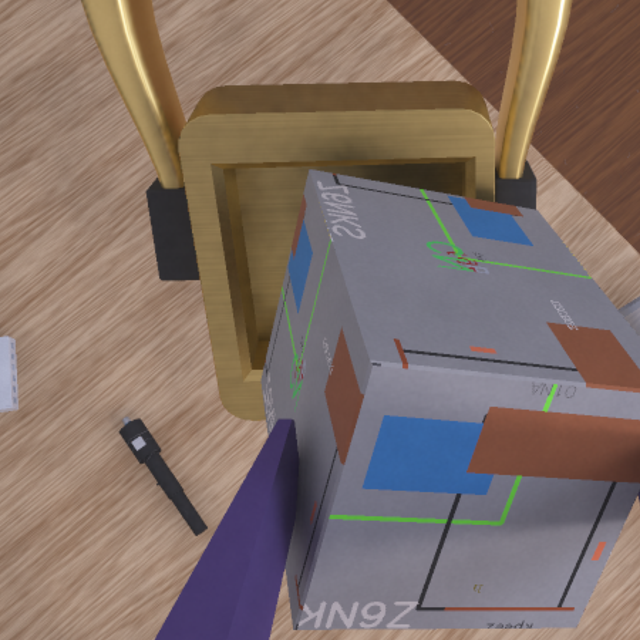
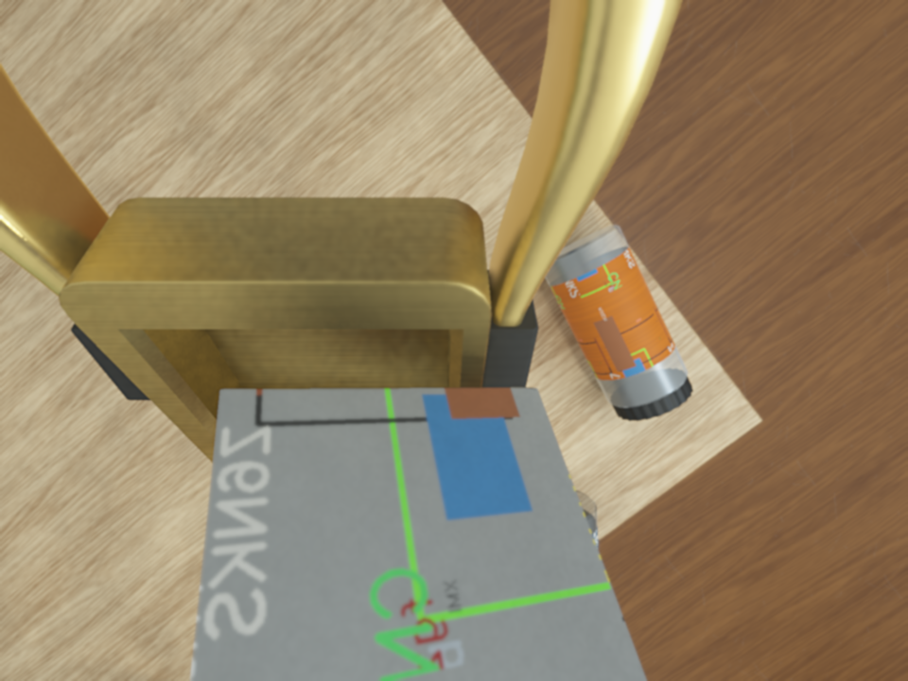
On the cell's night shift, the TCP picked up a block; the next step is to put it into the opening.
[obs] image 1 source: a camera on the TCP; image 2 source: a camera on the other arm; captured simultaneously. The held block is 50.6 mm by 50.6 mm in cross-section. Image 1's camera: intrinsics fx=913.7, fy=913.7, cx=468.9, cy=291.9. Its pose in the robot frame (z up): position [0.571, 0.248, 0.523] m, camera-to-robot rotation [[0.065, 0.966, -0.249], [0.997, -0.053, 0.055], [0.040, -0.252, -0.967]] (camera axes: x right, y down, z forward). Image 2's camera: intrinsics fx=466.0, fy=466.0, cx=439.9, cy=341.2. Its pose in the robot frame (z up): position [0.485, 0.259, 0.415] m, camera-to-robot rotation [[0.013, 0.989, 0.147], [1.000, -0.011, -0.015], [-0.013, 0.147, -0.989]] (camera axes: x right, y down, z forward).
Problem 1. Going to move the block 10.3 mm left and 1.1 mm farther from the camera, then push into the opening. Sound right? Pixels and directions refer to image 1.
No. Swing the block's tail end 11.0° left, pivoting on its leading end. Twist it 17.0° counterclockwise, as seen from its tail end. Then make that move, and guide it straight in.
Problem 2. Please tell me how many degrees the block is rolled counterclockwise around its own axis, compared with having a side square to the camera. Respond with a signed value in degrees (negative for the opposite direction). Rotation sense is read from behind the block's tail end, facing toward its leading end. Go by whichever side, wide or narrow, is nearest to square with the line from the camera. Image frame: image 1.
-34.0
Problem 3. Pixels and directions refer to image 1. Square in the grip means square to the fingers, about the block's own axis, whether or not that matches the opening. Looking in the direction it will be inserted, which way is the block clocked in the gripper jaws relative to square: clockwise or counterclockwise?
Clockwise
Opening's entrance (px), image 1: [352, 275]
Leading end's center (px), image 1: [398, 294]
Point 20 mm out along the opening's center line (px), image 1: [349, 321]
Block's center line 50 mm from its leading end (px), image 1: [455, 433]
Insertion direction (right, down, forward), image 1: [-0.07, -0.50, 0.87]
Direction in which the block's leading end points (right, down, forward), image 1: [-0.26, -0.48, 0.84]
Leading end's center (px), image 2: [369, 457]
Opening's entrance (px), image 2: [324, 412]
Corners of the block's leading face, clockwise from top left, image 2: [220, 387], [536, 385], [449, 495], [233, 514]
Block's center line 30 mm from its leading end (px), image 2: [388, 632]
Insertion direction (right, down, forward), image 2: [0.00, -0.80, 0.60]
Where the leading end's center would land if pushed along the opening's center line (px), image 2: [373, 411]
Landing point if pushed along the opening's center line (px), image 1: [397, 272]
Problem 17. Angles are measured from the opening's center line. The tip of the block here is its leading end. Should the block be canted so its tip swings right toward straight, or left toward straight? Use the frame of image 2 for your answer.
Right
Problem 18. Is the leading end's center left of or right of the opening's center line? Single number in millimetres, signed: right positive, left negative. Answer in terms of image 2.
10.0
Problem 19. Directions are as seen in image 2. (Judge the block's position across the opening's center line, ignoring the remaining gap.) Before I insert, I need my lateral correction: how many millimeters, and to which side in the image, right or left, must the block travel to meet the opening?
10.0 mm, left
